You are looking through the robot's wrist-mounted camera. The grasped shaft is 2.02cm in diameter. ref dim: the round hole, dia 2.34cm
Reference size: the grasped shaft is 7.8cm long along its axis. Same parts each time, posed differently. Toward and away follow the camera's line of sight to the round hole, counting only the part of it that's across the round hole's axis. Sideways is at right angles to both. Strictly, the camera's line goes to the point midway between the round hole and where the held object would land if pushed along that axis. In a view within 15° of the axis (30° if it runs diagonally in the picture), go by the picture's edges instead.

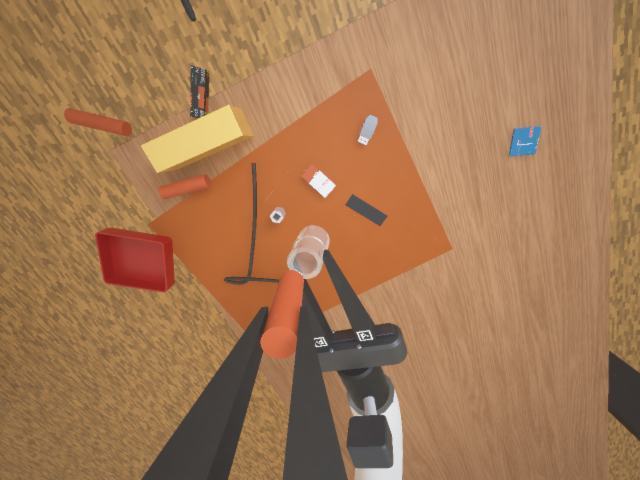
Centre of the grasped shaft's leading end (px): [291, 281]
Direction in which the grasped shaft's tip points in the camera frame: [-0.03, -0.26, 0.96]

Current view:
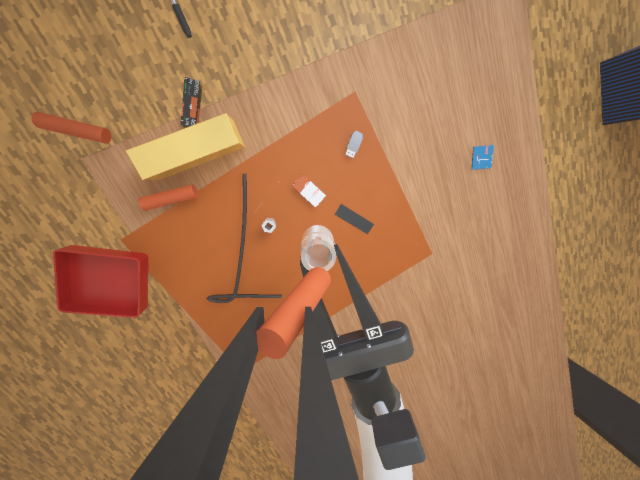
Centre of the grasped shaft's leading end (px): [319, 278]
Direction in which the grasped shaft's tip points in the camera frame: [0.34, -0.33, 0.88]

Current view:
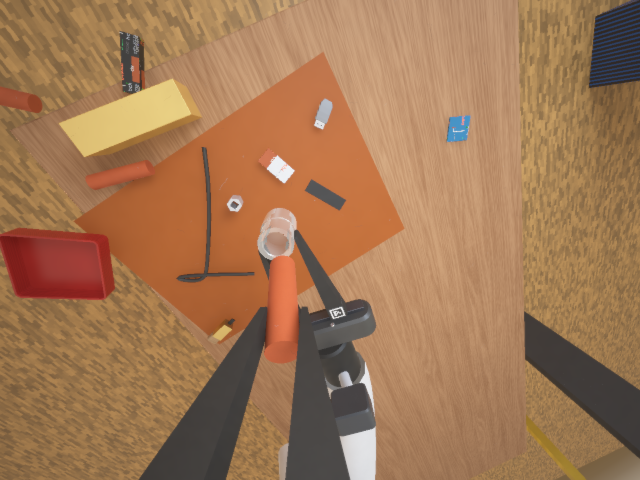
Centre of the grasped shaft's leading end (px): [282, 265]
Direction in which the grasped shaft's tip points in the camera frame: [-0.13, -0.52, 0.84]

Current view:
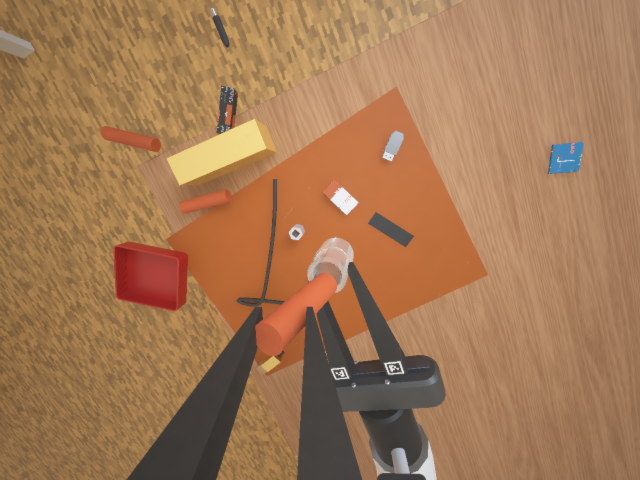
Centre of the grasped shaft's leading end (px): [325, 284]
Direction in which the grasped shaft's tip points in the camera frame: [0.43, -0.23, 0.87]

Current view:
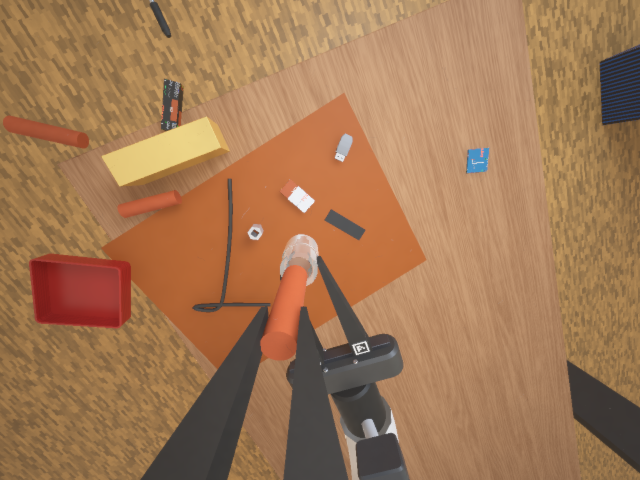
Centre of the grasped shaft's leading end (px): [295, 275]
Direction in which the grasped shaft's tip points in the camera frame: [0.02, -0.35, 0.94]

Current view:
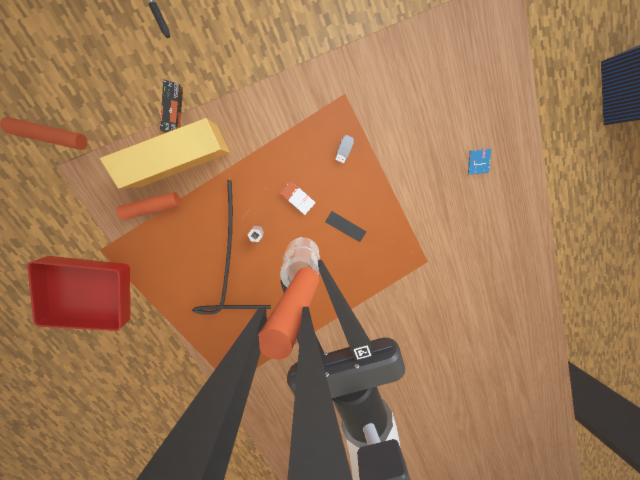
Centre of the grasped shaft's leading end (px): [307, 278]
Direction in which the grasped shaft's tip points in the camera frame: [0.18, -0.31, 0.93]
